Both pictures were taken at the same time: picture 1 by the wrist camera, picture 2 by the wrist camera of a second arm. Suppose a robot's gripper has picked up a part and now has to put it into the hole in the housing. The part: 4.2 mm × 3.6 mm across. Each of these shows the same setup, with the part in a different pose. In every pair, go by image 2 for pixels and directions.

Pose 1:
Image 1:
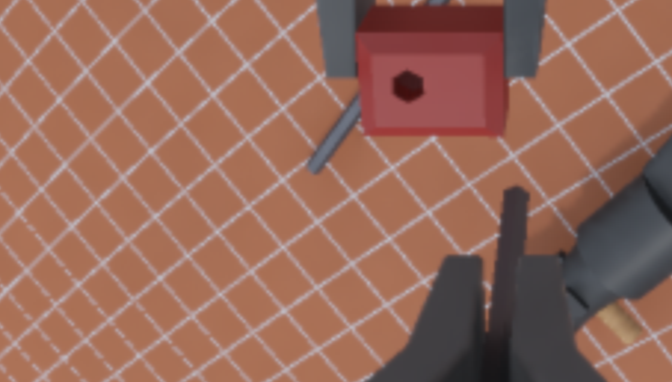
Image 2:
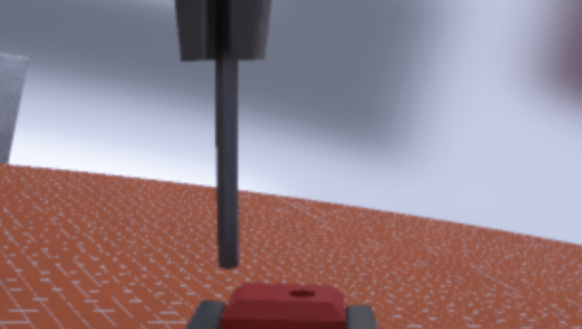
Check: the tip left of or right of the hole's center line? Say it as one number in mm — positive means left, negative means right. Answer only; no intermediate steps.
13

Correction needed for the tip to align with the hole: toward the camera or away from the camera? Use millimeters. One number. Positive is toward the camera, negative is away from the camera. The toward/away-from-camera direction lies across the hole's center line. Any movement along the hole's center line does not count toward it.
18

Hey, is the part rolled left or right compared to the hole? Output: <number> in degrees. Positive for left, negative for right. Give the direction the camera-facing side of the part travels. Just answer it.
7

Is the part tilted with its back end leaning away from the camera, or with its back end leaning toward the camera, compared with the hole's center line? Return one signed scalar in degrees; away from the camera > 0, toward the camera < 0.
-2
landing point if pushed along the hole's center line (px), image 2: [228, 267]

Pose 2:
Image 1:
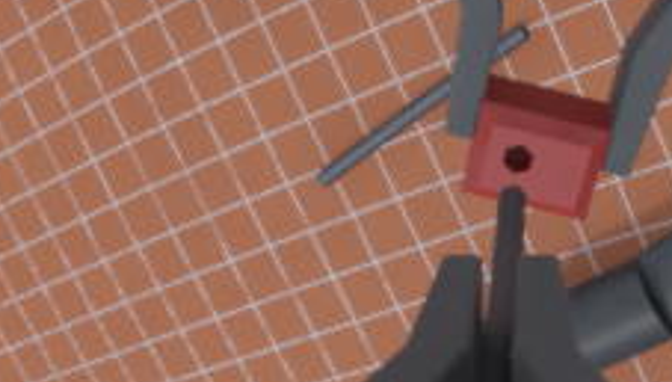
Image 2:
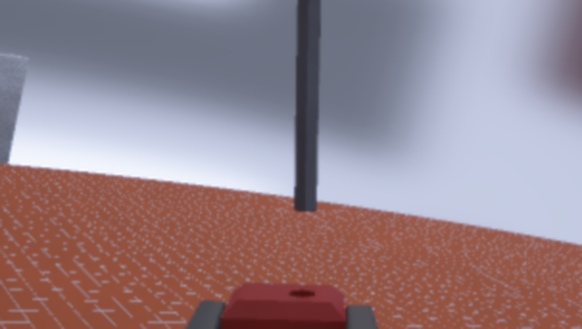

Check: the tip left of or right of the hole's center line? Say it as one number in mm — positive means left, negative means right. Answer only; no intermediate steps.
0

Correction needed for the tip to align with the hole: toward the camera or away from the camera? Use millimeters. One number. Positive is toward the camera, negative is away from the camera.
0

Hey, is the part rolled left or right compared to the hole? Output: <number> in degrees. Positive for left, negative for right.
0

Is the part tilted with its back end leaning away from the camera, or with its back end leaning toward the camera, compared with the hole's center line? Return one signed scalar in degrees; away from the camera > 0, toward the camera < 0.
0
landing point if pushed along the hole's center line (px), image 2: [303, 293]

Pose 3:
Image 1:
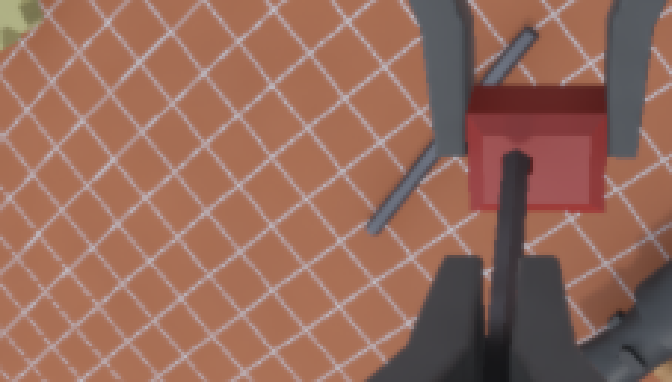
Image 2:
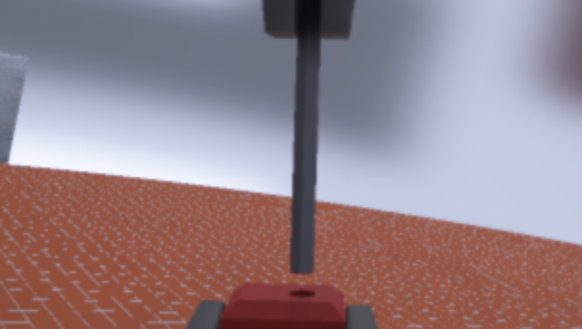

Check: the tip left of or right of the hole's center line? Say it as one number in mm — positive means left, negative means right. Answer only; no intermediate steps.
0

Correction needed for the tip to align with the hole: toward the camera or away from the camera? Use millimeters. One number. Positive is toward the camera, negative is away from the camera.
-2

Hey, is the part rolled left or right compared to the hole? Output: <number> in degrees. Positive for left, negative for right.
6

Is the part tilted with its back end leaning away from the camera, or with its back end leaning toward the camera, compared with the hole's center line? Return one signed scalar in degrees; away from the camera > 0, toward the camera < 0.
8
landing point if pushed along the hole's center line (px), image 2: [301, 297]

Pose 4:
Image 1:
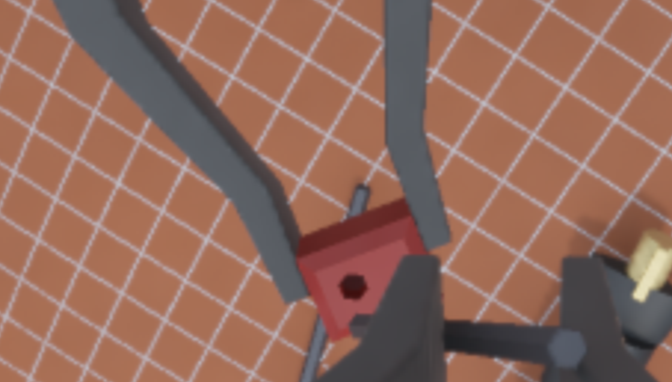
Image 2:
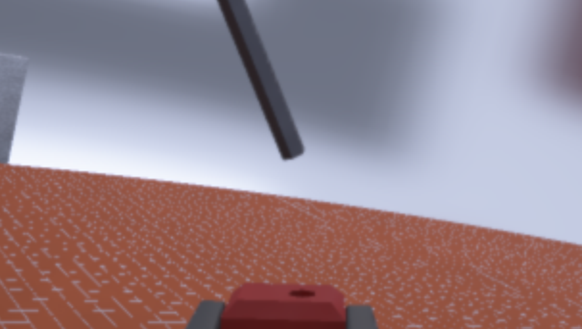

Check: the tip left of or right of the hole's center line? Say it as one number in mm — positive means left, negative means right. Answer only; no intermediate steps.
2

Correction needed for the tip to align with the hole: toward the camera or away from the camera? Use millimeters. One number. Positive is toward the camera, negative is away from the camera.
-1

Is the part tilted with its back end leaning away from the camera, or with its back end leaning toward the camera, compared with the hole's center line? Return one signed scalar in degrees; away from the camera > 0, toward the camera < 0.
-10
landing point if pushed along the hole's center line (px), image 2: [291, 295]
